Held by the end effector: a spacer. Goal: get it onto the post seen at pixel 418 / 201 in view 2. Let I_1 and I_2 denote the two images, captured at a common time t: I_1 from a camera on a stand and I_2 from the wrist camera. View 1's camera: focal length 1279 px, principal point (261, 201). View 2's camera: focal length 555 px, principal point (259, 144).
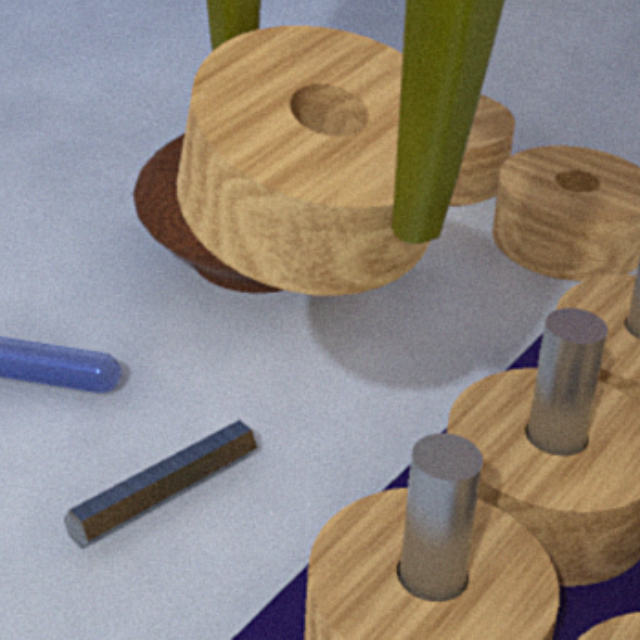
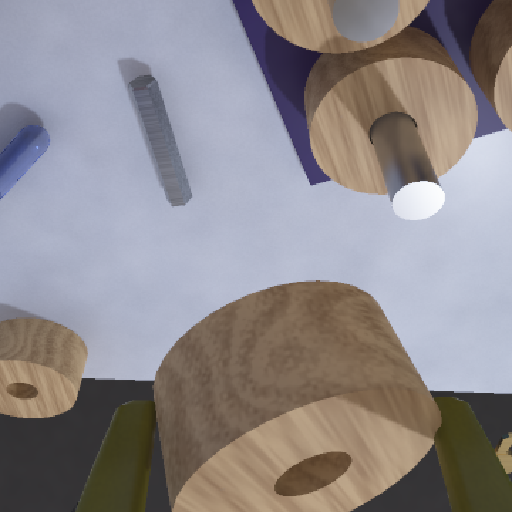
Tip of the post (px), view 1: (447, 456)
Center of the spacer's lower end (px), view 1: (306, 198)
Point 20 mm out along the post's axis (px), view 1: (458, 366)
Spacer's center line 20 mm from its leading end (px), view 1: (328, 115)
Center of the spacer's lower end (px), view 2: (274, 363)
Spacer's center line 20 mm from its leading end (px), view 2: (311, 467)
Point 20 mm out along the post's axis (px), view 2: (441, 264)
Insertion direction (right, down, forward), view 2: [-0.01, -0.59, 0.81]
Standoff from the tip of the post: 37.3 mm
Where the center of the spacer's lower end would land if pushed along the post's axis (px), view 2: (268, 227)
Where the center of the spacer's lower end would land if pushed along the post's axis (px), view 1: (298, 363)
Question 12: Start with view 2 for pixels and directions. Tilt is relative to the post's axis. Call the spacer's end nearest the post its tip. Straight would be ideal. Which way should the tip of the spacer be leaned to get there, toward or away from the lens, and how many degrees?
Away from the lens, 4°
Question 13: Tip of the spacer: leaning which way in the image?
Left
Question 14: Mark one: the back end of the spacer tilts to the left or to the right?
right
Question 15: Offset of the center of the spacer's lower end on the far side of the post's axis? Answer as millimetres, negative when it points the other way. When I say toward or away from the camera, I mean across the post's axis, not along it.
0.0
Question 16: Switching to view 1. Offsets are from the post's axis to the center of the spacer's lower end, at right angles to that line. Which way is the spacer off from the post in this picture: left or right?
left
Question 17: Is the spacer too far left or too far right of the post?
left
